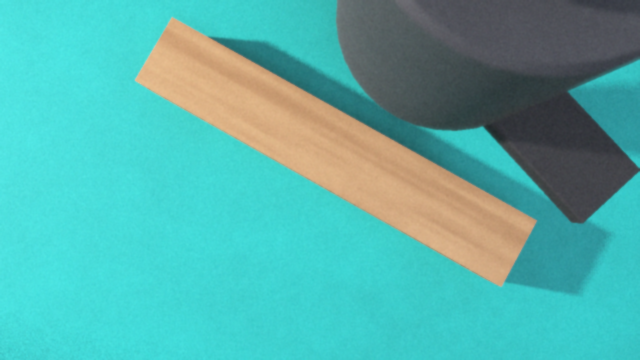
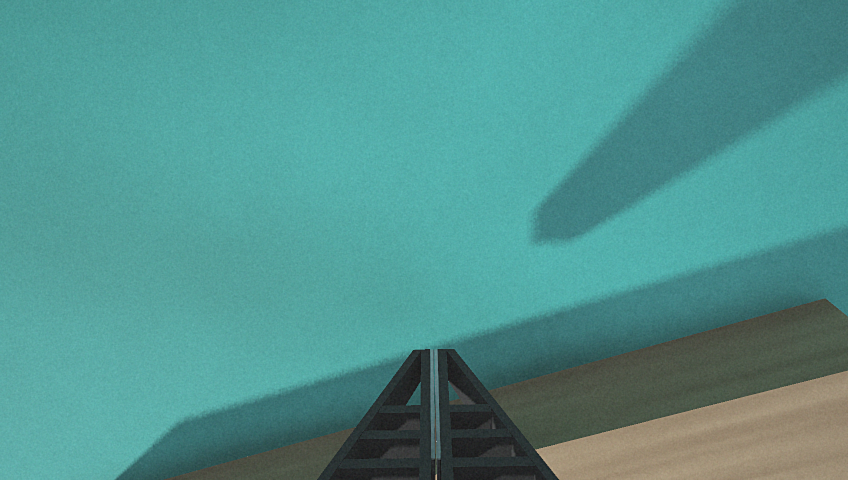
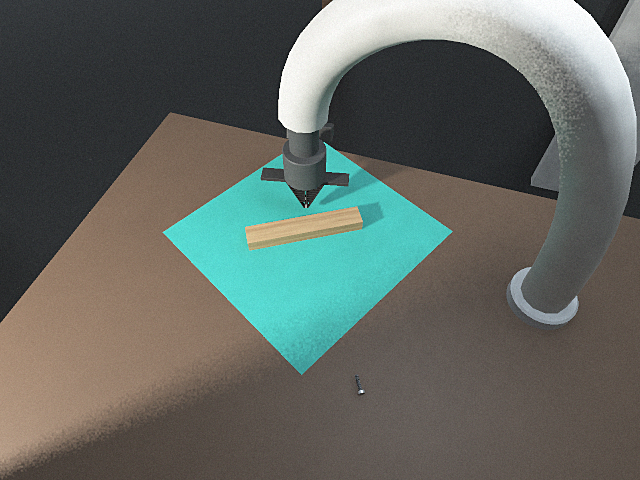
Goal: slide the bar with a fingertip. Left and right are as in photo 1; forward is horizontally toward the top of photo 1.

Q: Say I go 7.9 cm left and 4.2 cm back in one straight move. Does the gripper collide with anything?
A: Yes
